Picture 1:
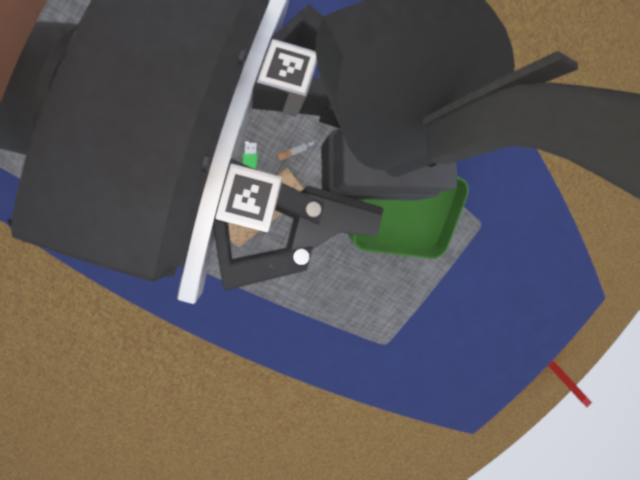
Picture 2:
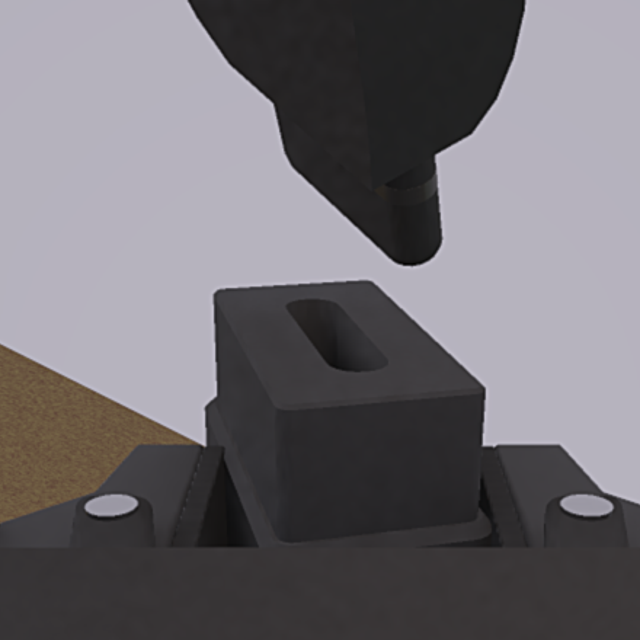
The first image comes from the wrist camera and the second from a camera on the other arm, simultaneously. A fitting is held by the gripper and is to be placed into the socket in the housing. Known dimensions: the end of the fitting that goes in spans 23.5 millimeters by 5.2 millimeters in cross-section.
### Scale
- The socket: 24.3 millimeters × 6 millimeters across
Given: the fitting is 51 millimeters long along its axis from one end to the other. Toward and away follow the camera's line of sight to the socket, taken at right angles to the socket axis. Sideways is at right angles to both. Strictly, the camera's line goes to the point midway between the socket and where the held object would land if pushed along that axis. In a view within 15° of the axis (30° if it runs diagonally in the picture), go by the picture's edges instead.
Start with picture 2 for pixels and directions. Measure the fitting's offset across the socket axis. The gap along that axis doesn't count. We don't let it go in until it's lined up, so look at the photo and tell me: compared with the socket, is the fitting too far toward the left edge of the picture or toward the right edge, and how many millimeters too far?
Toward the right edge, 2.6 mm
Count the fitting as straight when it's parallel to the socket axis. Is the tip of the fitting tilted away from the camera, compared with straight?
Yes
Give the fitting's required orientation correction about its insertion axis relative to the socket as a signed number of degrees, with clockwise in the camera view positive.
17°
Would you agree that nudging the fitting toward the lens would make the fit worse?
No
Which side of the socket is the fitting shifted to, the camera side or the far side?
The far side, 1.7 mm.
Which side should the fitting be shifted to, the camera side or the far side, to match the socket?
The camera side, 1.7 mm.
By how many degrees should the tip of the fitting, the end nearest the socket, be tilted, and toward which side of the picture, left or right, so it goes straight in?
8° to the left
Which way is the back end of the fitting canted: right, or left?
It's canted left.
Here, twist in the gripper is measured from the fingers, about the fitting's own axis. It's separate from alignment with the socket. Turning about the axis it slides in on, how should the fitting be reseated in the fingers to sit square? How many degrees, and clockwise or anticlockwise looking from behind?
20 degrees clockwise
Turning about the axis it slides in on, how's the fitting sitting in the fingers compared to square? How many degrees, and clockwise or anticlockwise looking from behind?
20 degrees anticlockwise
